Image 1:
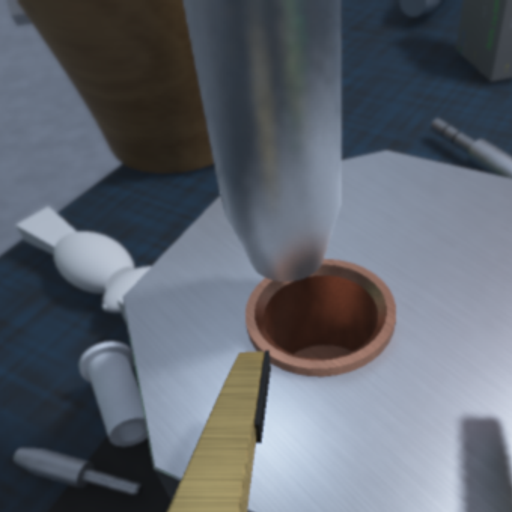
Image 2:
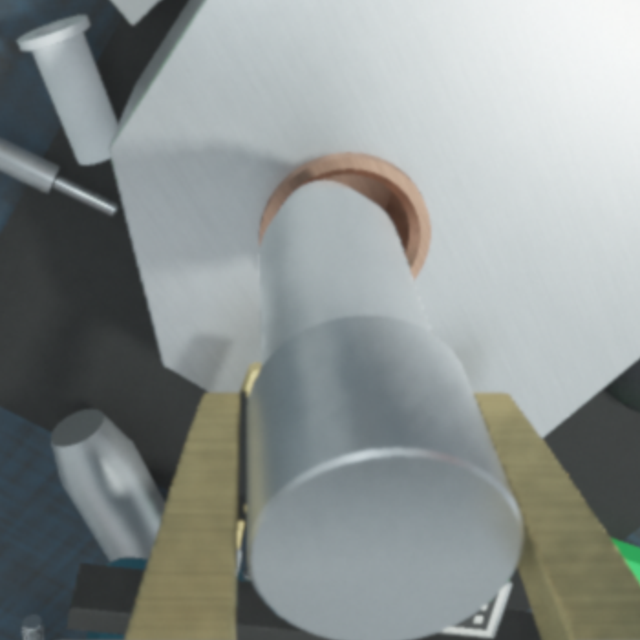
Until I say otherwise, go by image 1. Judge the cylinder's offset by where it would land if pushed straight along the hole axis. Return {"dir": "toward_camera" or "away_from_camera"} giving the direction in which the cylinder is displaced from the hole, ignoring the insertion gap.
{"dir": "away_from_camera"}
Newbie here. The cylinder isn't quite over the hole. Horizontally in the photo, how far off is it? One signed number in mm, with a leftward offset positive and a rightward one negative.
+7.0 mm
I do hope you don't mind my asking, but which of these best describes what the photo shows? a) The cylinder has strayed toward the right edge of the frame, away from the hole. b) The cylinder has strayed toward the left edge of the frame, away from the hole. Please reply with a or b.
b
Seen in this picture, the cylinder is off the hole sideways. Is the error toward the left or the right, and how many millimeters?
Toward the left, 7.0 mm
